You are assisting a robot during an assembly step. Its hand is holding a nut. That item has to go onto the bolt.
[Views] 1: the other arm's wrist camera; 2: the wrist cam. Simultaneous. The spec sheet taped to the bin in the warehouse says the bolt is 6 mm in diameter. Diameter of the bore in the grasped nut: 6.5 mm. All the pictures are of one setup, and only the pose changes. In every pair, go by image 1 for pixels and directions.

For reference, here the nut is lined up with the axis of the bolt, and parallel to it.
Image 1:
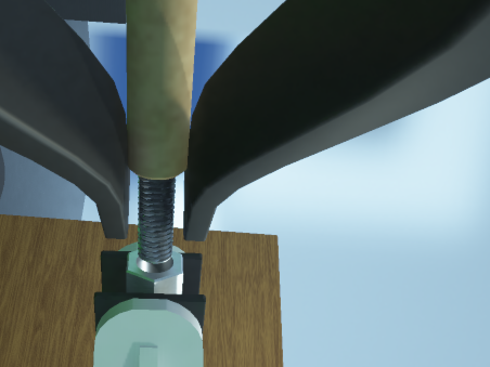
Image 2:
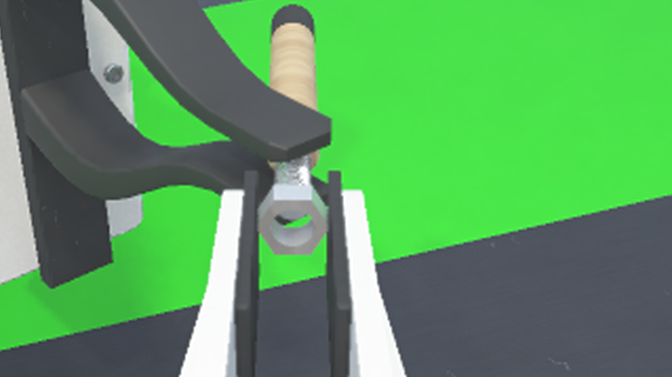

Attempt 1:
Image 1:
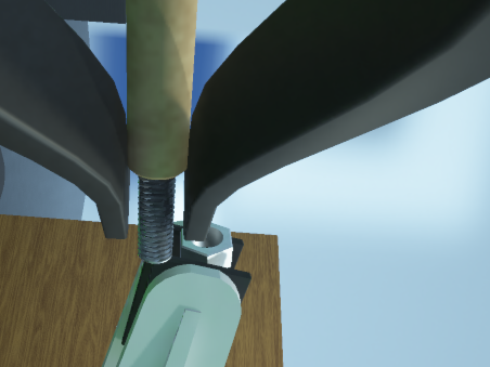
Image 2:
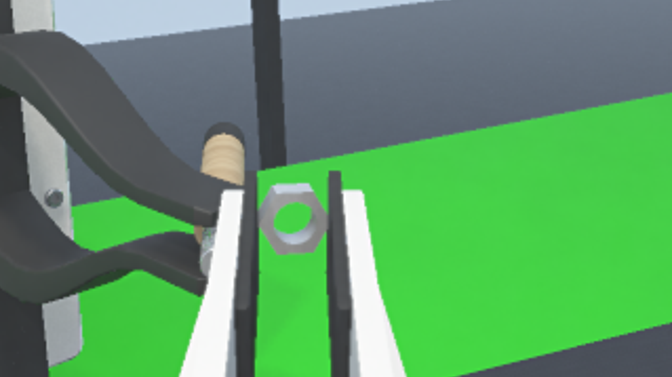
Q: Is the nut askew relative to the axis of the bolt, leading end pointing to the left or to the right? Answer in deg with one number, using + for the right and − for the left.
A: -2
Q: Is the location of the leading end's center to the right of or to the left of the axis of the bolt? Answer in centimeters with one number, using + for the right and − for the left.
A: 0.90
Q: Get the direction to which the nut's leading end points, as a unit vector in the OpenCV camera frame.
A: [-0.01, -0.72, -0.70]

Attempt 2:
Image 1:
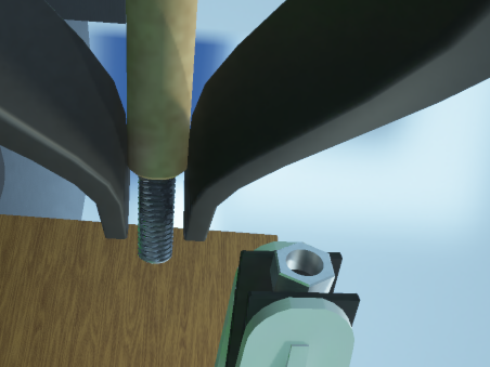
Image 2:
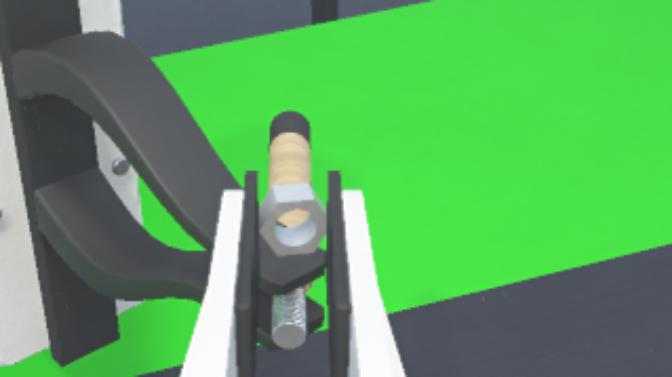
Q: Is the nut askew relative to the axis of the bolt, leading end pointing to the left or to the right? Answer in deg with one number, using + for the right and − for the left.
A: 2
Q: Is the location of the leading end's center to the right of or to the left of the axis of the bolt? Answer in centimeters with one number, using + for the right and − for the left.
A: 2.55
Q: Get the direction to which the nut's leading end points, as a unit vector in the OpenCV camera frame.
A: [0.04, -0.66, -0.75]

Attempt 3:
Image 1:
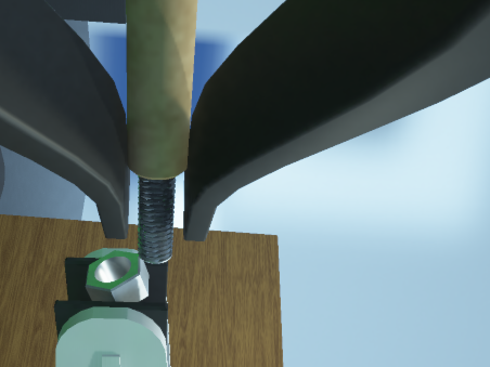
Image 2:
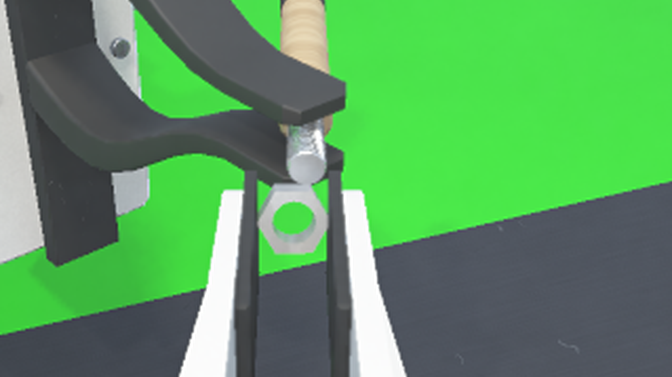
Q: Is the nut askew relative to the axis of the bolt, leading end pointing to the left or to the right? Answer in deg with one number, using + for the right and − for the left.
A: -18
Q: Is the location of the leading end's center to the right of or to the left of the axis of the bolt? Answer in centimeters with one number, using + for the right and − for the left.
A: -0.72
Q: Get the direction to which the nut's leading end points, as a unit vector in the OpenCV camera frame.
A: [-0.28, -0.71, -0.65]

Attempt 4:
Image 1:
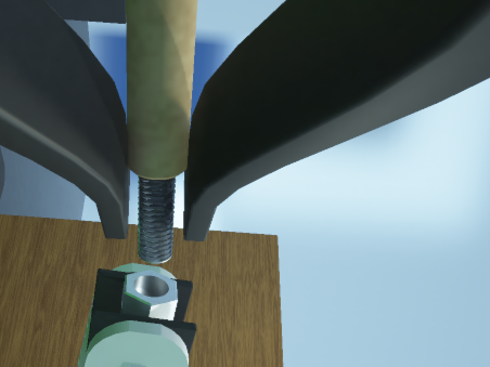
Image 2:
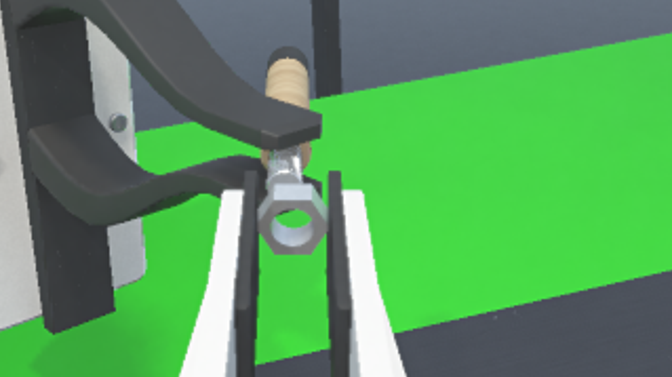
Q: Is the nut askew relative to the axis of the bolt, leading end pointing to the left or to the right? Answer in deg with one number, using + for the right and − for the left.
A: 8
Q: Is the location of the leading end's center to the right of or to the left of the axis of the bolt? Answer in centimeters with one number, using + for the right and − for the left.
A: -0.05
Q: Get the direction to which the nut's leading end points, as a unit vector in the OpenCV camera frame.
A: [0.16, -0.79, -0.60]
